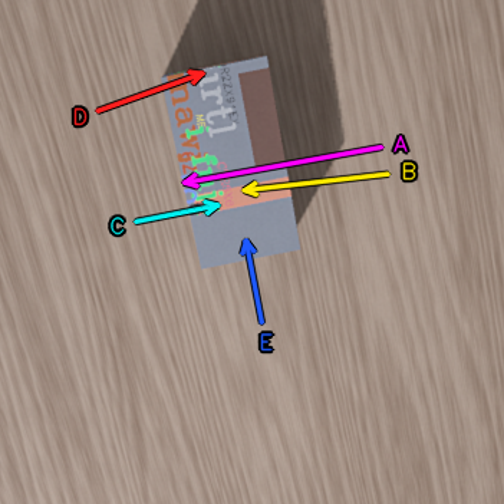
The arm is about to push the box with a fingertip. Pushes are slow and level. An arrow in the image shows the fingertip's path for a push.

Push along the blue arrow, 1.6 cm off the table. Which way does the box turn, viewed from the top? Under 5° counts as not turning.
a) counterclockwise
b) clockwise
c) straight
c
